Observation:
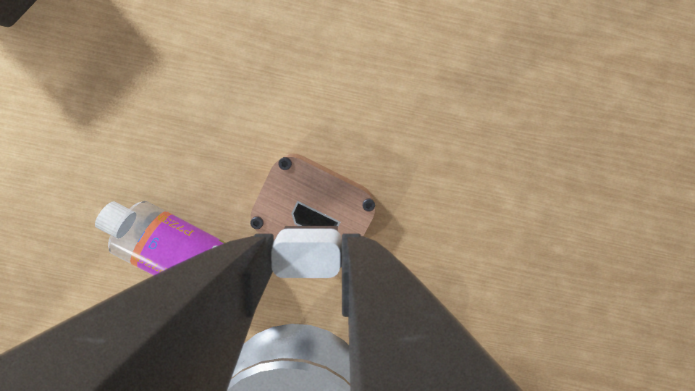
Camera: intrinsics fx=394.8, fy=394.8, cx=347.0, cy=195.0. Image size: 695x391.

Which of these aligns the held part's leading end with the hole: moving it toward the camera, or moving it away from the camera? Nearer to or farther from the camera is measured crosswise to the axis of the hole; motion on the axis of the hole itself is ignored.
away
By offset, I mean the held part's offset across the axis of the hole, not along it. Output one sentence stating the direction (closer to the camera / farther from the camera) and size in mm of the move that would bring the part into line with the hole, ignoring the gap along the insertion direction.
Move it 4 mm farther from the camera.
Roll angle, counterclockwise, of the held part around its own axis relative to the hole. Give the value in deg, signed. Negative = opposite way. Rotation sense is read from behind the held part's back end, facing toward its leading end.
27
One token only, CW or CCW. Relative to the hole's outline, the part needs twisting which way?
CW
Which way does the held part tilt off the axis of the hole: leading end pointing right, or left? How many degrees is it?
1° left
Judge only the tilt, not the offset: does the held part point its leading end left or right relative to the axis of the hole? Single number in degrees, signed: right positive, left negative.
-1
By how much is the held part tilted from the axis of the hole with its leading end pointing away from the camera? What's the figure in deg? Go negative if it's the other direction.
2
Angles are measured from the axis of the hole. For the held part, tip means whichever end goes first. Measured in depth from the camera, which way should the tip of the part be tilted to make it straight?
Toward the camera
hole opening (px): (314, 221)
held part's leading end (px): (311, 236)
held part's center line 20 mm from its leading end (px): (308, 250)
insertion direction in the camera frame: [0.00, -0.21, 0.98]
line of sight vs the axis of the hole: 17°
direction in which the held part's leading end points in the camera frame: [-0.02, -0.18, 0.98]
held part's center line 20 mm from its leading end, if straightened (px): (307, 252)
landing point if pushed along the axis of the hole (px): (318, 214)
